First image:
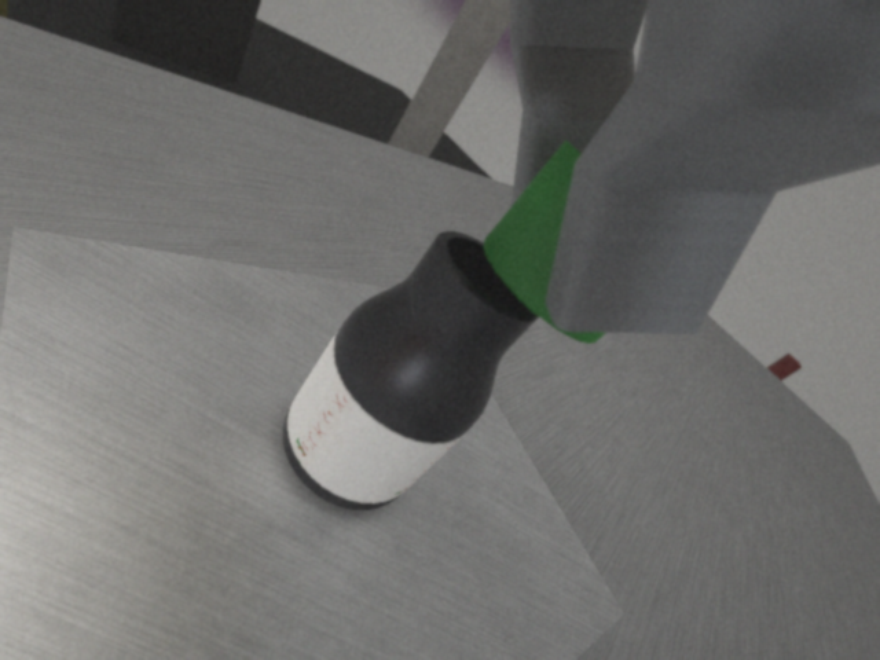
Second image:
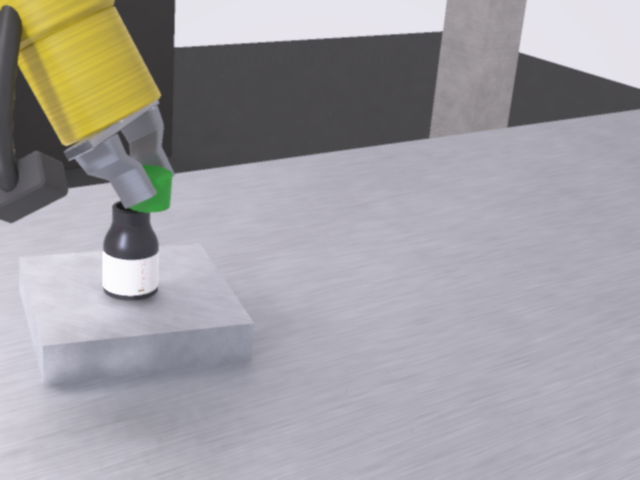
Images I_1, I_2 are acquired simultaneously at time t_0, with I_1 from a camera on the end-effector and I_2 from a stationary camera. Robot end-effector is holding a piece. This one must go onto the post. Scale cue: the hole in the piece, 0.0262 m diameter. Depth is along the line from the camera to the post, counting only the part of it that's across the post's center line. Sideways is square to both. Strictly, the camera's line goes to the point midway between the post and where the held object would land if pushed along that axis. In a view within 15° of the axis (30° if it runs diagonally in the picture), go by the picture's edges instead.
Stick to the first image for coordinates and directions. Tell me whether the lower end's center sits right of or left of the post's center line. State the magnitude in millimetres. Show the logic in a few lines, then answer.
Lower end at [541, 287], post at [491, 272]
Gap along the axis ≈ 2.2 mm
Pushed straight on, it lands at [533, 295]
Its miss has a component of 47.3 px right
Scale that way ≈ 5.15 px/mm
Offset = 47.3 / 5.15 = 9.2 mm
Answer: Right, 9.2 mm

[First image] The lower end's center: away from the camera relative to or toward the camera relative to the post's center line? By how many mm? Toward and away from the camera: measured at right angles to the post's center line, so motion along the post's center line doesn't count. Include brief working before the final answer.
The first image: lower end at [541, 287], post at [491, 272]
The second image: lower end at [147, 204], post at [131, 205]
Let g be the gap along the axis, d the offset away from the first image's camera, and s the offset to the right in the first image
s ≈ 9.2 mm
In the first image it looks 3.7 mm out along the axis: 0.94 g + 0.34 d - 0.02 s = 3.7
In the second image it looks 10.3 mm across the axis (right is positive): 0.71 d + 0.7 s = 10.3
Solving: g = 2.2 mm, d = 5.4 mm
Answer: Away, 5.4 mm

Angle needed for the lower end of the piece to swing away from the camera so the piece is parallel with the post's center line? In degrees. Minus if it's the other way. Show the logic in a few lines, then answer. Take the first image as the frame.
If it were straight, the piece would be seen about 72° from end-on
It's seen about 75° from end-on
Its rear end leans 75 - 72 = 3° away from the camera, so its lower end points toward the camera
Answer: 3

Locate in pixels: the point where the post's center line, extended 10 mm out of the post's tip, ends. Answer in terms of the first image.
[525, 230]

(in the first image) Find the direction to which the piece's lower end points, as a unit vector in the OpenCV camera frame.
[-0.58, 0.66, 0.48]

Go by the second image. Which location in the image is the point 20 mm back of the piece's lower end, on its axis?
[149, 175]

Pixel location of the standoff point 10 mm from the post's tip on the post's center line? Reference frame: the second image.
[131, 191]

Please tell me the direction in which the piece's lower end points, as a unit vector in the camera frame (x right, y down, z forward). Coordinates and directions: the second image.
[-0.13, 0.92, 0.37]

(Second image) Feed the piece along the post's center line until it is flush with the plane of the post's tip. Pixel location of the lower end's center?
[147, 207]
